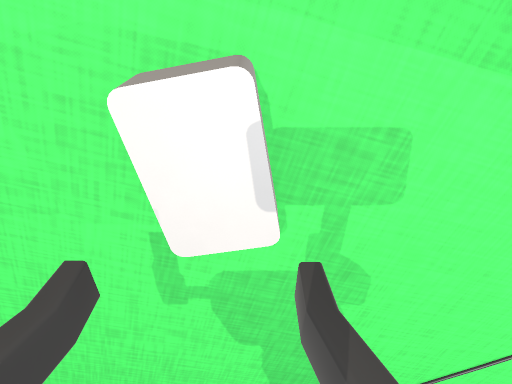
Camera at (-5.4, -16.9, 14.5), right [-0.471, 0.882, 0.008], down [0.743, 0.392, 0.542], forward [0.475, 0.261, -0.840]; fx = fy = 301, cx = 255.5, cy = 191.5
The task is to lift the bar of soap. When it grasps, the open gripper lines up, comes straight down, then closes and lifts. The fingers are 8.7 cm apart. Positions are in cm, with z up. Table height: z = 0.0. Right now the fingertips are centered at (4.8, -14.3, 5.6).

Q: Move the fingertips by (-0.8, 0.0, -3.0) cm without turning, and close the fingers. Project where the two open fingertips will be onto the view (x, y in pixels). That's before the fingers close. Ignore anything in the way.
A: (124, 222) and (298, 224)

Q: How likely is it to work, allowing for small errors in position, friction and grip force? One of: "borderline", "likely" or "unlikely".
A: borderline

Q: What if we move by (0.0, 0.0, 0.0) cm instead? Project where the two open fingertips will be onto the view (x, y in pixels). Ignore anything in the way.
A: (93, 279) and (295, 280)

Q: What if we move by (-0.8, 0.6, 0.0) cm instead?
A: (114, 272) and (319, 273)

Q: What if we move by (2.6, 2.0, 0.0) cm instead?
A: (124, 325) and (302, 325)
